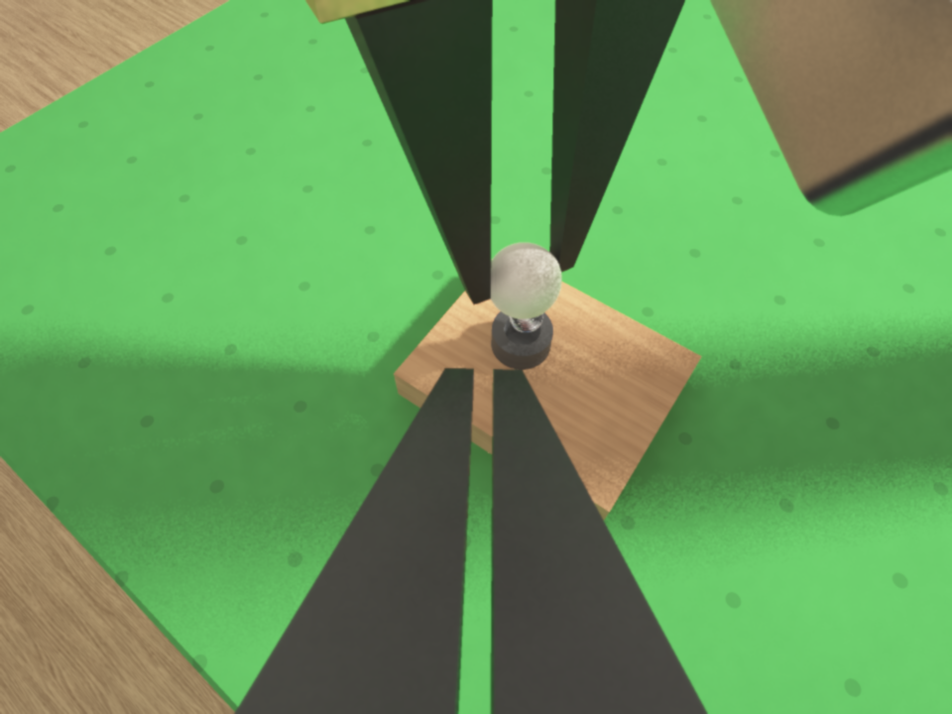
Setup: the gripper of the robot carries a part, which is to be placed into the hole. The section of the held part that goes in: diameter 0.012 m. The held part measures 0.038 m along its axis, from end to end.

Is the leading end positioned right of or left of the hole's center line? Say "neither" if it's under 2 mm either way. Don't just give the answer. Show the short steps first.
Leading end at (526, 318), hole at (522, 329)
Gap along the axis ≈ 7.2 mm
Pushed straight in, it lands at (525, 329)
Its miss has a component of 2.4 px right
Scale that way ≈ 2.76 px/mm
Offset = 2.4 / 2.76 = 0.9 mm
=> neither

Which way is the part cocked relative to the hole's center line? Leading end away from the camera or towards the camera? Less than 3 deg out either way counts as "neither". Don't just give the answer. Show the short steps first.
Leading end at (526, 318)
30 mm back along its center line: (523, 275)
If it were straight, that would be at (533, 265)
The difference has a component of 10.3 px towards the camera
At about 2.55 px/mm, that's 10.3 / 2.55 = 4.0 mm
Its rear end leans asin(4.0 / 30) = 8° that way, so its leading end points away from the camera
=> away

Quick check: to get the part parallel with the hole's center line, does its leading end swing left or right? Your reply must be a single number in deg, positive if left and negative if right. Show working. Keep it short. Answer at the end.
Leading end at (526, 318)
30 mm back along its center line: (523, 275)
If it were straight, that would be at (533, 265)
The difference has a component of 9.0 px left
At about 3.22 px/mm, that's 9.0 / 3.22 = 2.8 mm
Its rear end leans asin(2.8 / 30) = 5° that way, so its leading end points right
=> 5

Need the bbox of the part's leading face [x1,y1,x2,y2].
[510, 304, 542, 332]

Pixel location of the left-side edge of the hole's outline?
(504, 327)

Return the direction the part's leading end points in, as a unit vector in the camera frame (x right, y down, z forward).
[0.11, 0.39, 0.91]
